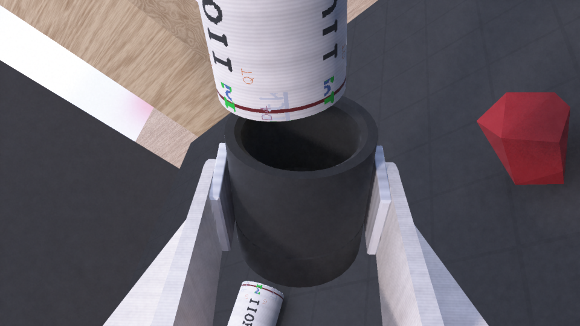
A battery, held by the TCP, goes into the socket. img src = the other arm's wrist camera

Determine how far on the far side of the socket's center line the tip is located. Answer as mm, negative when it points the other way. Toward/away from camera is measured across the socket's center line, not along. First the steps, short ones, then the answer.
Tip at (281, 86), socket at (300, 127)
Gap along the axis ≈ 11.0 mm
Pushed straight in, it lands at (282, 130)
Its miss has a component of 3.3 px toward the camera
Scale that way ≈ 2.64 px/mm
Offset = 3.3 / 2.64 = 1.2 mm
=> -1.2
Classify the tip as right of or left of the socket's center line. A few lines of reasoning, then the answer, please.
Tip at (281, 86), socket at (300, 127)
Gap along the axis ≈ 11.0 mm
Pushed straight in, it lands at (282, 130)
Its miss has a component of 18.3 px left
Scale that way ≈ 4.5 px/mm
Offset = 18.3 / 4.5 = 4.1 mm
=> left
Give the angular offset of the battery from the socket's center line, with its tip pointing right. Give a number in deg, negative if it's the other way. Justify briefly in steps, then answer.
Tip at (281, 86)
10 mm back along its center line: (277, 39)
If it were straight, that would be at (281, 39)
The difference has a component of 3.8 px left
At about 5.31 px/mm, that's 3.8 / 5.31 = 0.7 mm
Its rear end leans asin(0.7 / 10) = 4° that way, so its tip points right
=> +4
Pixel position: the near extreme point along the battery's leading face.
(280, 123)
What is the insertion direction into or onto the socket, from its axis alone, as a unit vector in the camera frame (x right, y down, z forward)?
[0.00, 0.76, 0.65]
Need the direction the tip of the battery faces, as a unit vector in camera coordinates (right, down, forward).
[0.08, 0.76, 0.64]
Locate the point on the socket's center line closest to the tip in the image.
(301, 83)
